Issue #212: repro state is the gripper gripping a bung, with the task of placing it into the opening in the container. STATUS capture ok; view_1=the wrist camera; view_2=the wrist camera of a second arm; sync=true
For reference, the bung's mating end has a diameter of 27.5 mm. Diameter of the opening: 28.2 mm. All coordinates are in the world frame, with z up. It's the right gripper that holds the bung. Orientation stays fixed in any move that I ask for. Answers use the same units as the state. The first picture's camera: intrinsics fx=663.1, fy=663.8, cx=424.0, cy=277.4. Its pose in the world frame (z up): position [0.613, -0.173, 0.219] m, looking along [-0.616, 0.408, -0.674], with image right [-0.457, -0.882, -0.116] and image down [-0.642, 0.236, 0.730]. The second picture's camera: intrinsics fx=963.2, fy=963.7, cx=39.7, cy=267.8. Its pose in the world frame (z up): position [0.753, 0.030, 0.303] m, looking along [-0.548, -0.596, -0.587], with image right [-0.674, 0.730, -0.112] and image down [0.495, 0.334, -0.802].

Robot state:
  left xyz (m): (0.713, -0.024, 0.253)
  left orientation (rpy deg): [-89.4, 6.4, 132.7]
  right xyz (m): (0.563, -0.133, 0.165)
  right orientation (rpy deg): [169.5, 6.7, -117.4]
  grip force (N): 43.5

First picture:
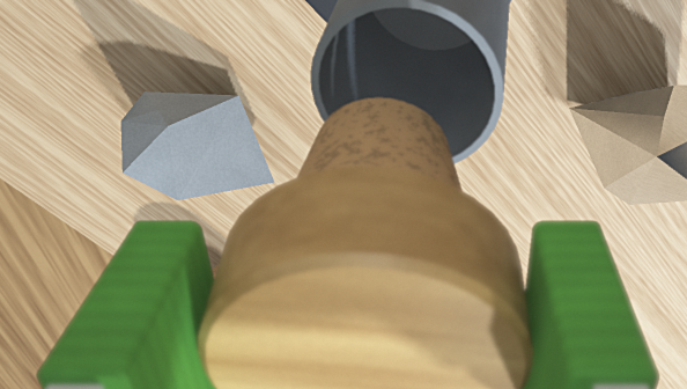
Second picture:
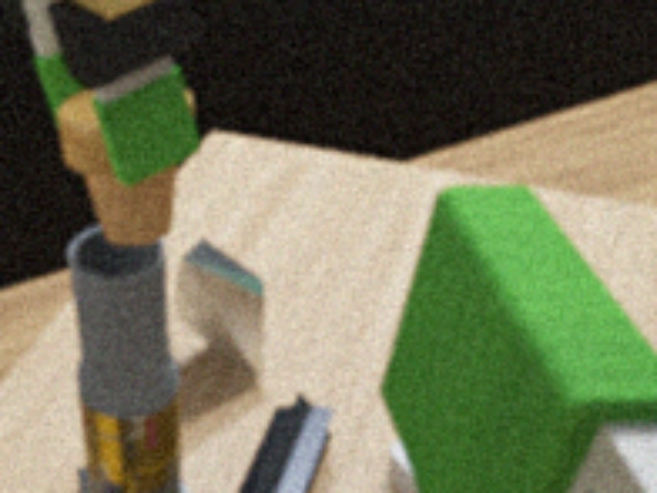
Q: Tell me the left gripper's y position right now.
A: -0.024 m
